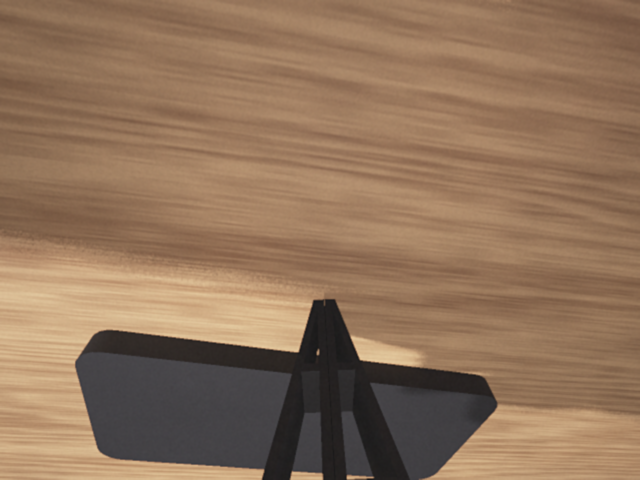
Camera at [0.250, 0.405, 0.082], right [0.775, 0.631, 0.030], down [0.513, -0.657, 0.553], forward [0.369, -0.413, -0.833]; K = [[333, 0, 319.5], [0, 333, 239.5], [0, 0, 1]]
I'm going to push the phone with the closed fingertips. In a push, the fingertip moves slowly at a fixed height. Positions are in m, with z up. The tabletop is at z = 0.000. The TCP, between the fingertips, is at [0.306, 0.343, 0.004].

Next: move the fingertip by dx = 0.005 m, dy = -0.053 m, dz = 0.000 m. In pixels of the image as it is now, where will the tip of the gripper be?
[250, 396]

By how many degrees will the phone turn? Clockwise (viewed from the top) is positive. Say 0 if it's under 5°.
-22

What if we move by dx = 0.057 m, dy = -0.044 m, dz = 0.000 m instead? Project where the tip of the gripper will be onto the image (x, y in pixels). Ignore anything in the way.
[358, 426]

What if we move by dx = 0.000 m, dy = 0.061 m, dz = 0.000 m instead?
[473, 187]

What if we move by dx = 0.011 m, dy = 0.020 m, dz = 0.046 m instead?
[435, 456]
